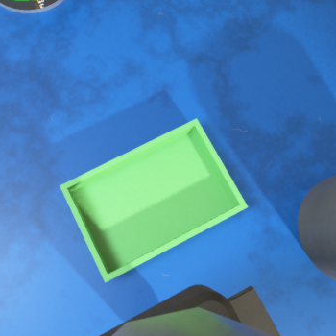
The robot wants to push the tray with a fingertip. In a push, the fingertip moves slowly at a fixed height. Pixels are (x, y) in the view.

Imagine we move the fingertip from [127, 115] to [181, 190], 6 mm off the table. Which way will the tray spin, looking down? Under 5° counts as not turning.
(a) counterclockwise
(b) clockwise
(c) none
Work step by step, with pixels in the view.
In the view, it goes mostly down.
The center of mass is at [152, 198].
The push's line passes right of the center of mass.
Pushing down, right of the center of mass, turns it clockwise.
Answer: b
